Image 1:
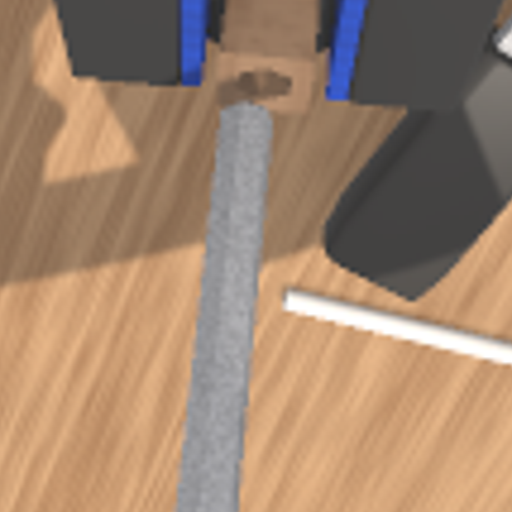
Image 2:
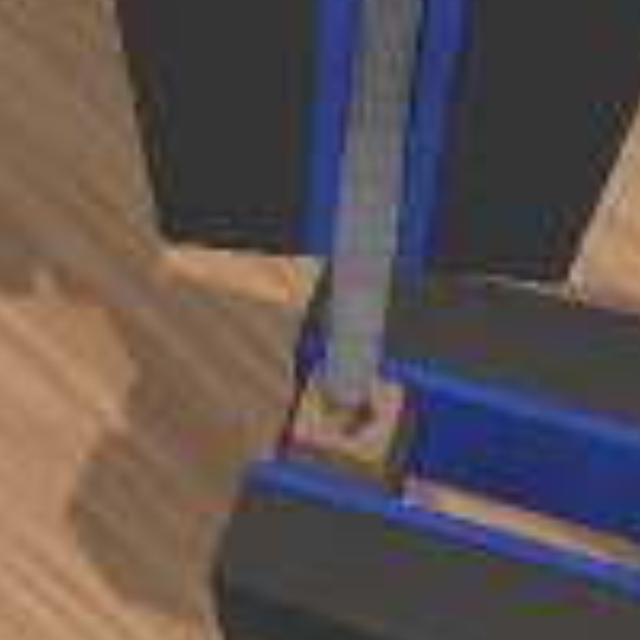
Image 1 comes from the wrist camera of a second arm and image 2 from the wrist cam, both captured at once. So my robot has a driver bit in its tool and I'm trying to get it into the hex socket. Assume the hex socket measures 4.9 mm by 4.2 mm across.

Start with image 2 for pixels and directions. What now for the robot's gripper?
Twist the driver bit 12° clockwise, as seen from its rear end. Shift the driver bit 1 mm to the near side. Then slide it straight in.
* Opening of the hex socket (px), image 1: [264, 84]
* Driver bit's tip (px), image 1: [247, 113]
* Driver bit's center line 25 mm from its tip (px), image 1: [214, 437]
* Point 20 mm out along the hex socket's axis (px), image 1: [241, 327]
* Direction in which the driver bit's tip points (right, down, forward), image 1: [0.06, -0.78, 0.63]
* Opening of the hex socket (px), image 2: [347, 410]
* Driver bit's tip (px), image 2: [350, 385]
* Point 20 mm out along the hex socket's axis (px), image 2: [358, 309]
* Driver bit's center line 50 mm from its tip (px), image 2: [382, 71]
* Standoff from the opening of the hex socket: 3 mm
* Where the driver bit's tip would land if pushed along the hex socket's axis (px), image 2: [348, 398]
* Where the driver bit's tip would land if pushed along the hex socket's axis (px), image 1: [250, 84]
